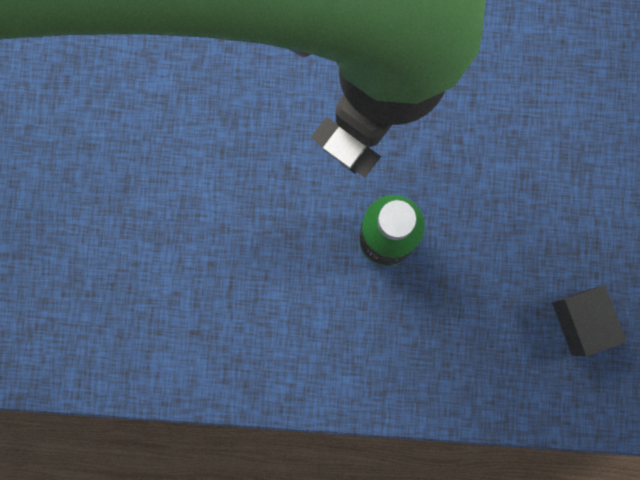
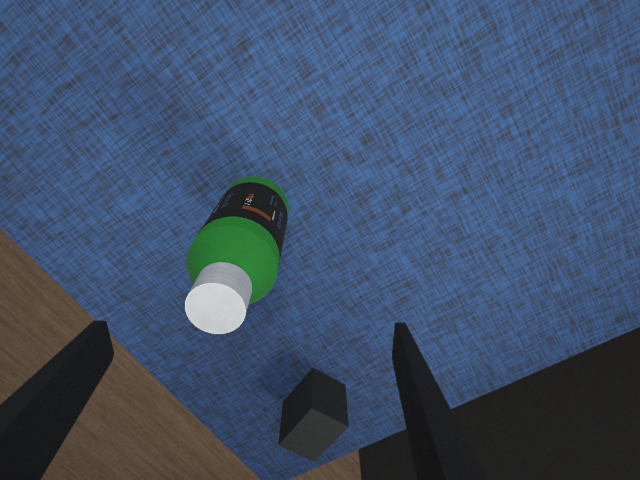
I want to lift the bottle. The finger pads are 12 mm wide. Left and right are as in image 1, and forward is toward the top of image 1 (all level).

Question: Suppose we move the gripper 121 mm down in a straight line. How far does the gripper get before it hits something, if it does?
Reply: All the way
